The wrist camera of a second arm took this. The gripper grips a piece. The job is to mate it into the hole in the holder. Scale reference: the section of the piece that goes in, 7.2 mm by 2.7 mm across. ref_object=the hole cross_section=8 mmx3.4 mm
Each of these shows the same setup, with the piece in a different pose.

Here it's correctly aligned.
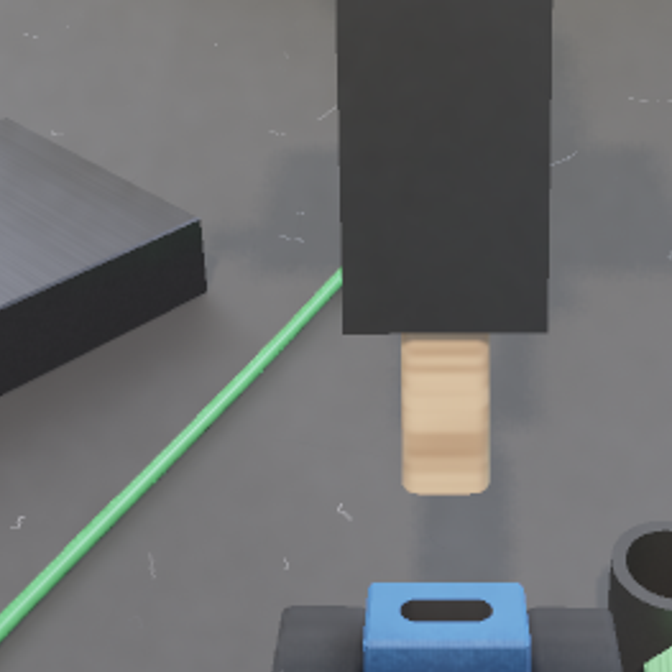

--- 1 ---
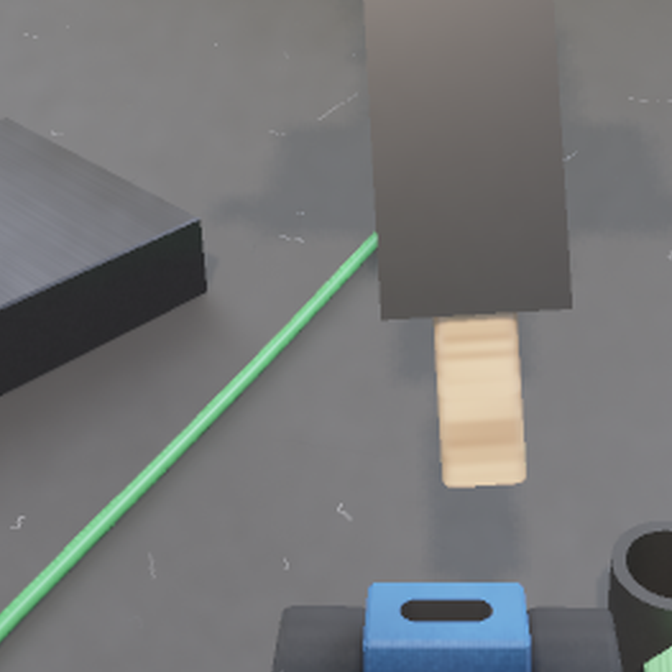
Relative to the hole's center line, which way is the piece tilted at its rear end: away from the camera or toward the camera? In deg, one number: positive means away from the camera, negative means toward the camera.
15

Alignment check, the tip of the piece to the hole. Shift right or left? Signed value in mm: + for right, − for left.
-3

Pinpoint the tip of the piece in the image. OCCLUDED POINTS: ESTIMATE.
[484, 481]

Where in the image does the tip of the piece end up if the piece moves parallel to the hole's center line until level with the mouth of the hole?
[484, 592]

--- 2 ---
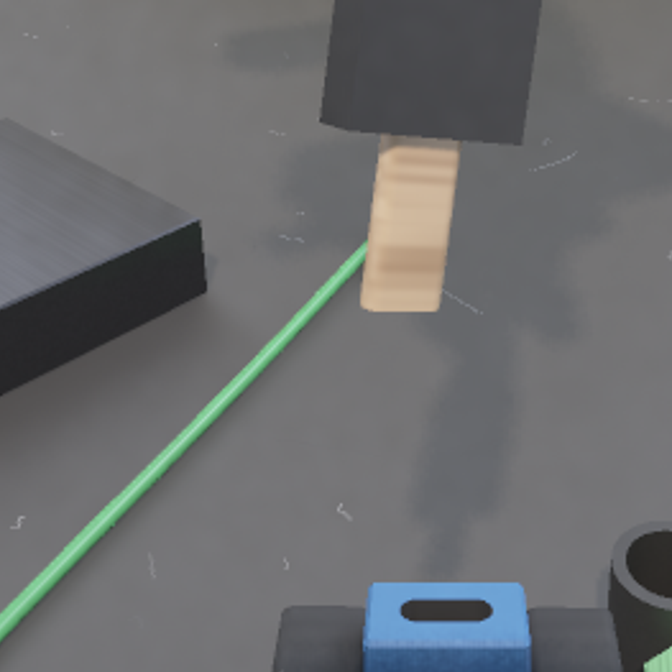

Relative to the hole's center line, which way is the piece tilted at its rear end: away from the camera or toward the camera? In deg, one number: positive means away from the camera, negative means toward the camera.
8

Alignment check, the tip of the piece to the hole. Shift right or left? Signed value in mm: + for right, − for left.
4

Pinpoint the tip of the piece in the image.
[399, 308]

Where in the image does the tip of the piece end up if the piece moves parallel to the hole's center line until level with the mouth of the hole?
[403, 596]

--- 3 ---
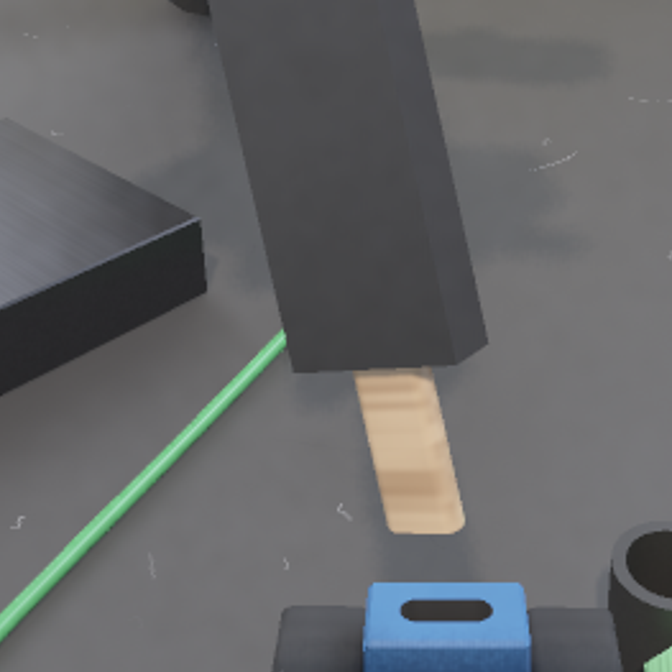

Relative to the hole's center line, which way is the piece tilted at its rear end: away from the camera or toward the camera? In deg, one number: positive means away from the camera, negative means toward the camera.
8

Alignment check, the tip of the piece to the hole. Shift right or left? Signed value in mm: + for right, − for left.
2

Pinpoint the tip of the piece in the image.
[426, 526]

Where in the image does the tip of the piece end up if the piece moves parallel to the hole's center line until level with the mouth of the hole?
[427, 617]

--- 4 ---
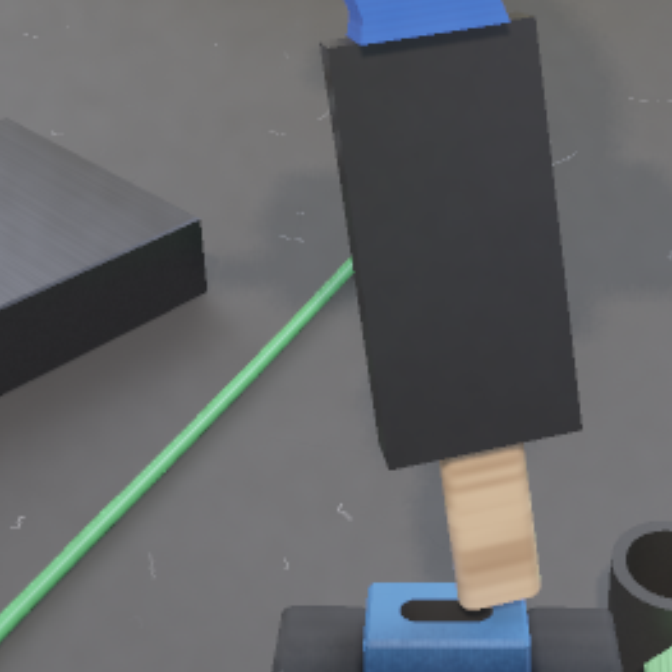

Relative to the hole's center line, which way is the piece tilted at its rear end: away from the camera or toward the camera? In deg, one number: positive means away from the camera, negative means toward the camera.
1

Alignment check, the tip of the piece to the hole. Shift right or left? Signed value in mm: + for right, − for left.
-5

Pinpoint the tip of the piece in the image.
[500, 595]

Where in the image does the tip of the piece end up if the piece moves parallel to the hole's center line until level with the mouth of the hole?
[500, 611]

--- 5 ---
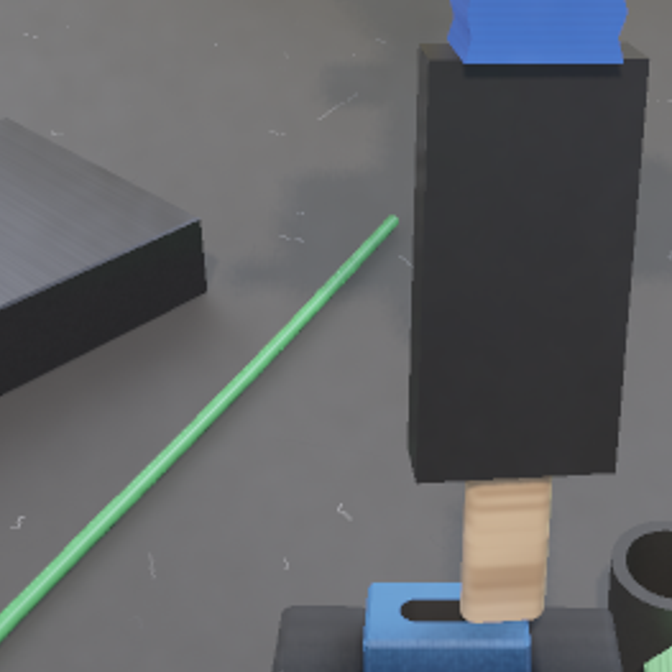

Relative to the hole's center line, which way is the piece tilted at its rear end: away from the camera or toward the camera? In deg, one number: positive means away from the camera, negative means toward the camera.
-4

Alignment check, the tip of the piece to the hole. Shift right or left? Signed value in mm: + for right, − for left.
-5

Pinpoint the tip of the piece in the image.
[501, 611]

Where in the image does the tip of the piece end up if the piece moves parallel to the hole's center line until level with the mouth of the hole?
[501, 614]

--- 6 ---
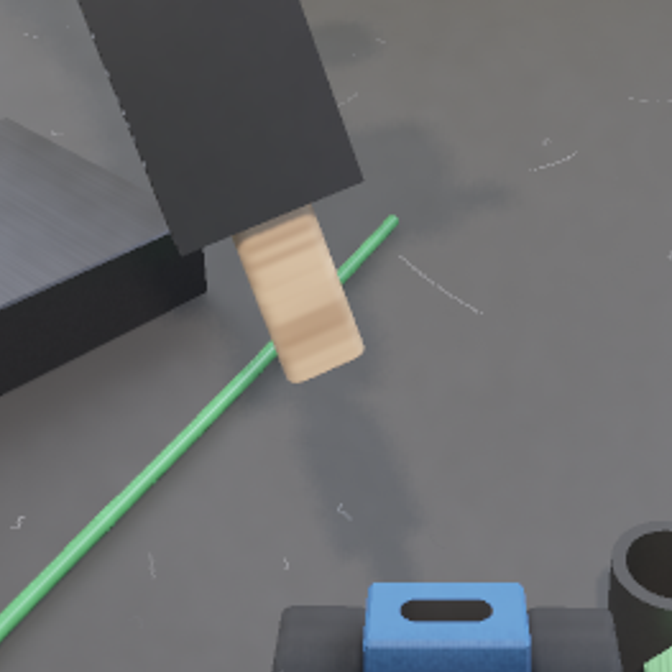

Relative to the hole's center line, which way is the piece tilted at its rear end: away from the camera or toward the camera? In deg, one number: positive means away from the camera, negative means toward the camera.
0

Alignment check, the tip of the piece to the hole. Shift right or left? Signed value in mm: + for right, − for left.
10

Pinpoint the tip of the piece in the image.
[326, 365]

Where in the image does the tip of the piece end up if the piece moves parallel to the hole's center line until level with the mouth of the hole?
[332, 574]

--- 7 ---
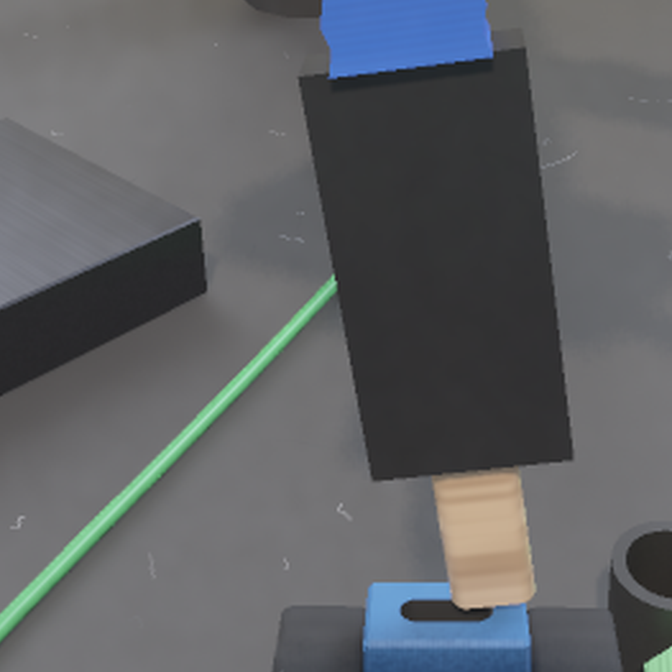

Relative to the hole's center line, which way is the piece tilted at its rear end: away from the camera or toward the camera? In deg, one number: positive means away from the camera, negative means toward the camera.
-8

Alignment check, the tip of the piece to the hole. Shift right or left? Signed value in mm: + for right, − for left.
-4

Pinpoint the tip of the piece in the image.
[493, 595]

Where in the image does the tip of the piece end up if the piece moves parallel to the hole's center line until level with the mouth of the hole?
[493, 609]
